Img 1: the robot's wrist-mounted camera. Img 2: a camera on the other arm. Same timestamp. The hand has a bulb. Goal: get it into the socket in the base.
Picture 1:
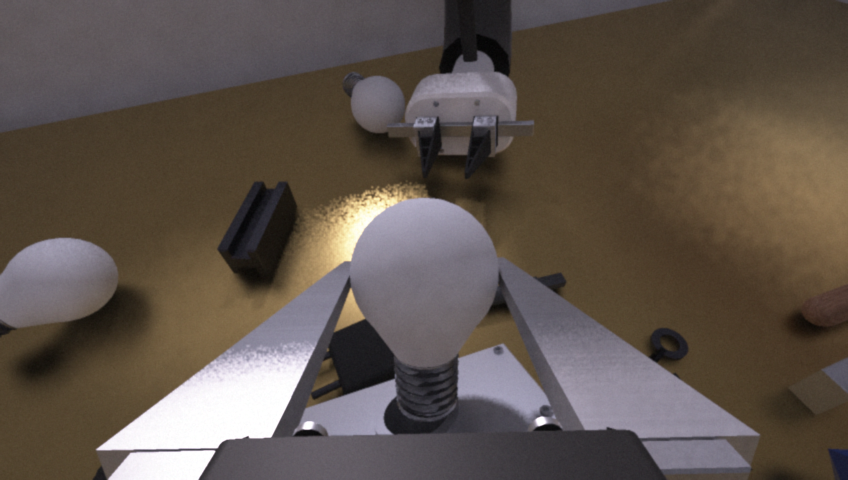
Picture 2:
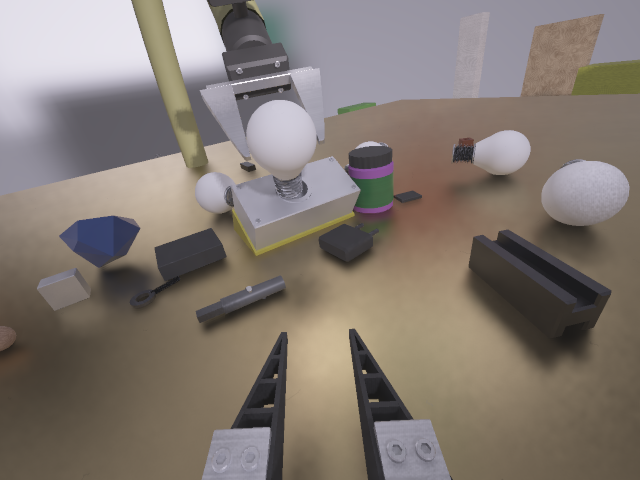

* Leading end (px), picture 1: (427, 400)
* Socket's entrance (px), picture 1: (416, 410)
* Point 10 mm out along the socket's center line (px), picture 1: (411, 390)
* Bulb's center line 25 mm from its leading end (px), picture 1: (426, 348)
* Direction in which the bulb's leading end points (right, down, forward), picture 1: [0.02, 0.95, 0.32]
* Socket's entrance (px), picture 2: (293, 187)
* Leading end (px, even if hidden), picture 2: (289, 188)
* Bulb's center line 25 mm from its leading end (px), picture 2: (286, 169)
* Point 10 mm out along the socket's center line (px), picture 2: (294, 180)
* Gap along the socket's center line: 2 mm
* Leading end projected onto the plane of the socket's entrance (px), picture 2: (289, 190)
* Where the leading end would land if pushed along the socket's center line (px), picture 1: (428, 404)
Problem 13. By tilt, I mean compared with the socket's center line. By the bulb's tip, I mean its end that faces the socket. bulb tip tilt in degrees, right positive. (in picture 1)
-10
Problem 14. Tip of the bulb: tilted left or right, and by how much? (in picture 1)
Left by 10°
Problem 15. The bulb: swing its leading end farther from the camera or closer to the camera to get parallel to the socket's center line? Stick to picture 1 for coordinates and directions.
Closer
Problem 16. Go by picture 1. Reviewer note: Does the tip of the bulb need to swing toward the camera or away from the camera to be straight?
The tip needs to swing 2° toward the camera.
